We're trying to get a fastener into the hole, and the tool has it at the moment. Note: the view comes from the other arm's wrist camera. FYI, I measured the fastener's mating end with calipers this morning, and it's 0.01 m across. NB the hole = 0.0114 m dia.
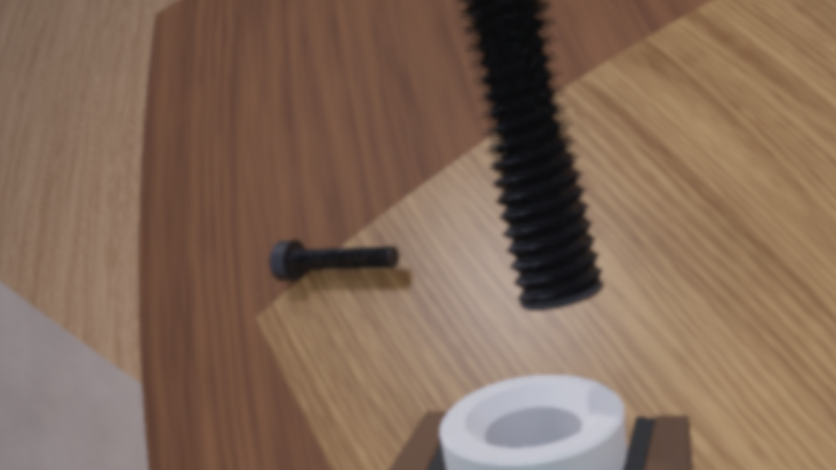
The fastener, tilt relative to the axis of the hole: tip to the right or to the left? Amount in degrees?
8° right

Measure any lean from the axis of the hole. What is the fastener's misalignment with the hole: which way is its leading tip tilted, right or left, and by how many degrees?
Right, 8 degrees

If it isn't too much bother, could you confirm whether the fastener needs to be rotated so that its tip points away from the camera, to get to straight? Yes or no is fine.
Yes

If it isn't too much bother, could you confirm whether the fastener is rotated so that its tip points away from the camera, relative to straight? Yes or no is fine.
No

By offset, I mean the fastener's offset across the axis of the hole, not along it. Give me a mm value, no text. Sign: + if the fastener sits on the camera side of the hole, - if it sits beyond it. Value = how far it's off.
-3.7

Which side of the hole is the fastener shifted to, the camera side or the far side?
The far side, 3.7 mm.

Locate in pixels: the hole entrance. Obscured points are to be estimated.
(531, 413)

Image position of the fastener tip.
(562, 297)

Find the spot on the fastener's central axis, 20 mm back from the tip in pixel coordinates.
(525, 120)

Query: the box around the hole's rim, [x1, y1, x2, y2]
[482, 391, 580, 438]

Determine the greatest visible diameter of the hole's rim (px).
100

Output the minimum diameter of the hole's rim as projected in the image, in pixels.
46

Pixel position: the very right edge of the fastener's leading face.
(604, 287)

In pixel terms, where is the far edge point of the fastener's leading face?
(561, 287)

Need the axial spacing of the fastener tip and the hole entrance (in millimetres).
12.0

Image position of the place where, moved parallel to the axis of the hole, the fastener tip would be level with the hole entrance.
(570, 394)

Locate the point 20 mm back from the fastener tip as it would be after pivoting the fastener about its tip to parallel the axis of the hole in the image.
(552, 117)
